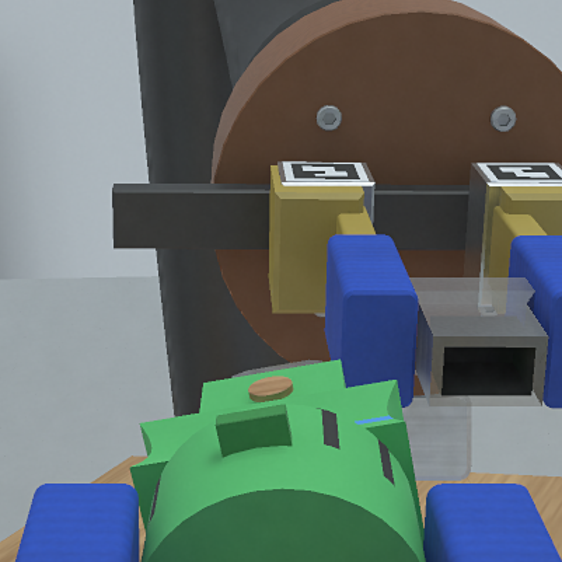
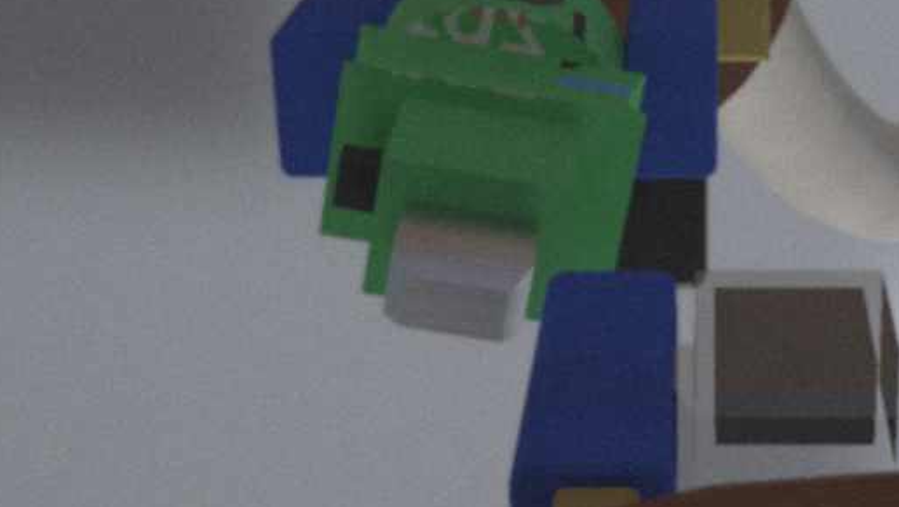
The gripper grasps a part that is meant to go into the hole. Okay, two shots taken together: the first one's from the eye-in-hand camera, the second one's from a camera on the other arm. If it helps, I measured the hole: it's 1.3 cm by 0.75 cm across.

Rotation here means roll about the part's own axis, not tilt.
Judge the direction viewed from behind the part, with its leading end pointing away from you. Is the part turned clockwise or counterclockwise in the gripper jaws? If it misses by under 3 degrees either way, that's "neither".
counterclockwise

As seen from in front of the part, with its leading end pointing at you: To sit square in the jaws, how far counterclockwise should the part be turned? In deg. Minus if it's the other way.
12
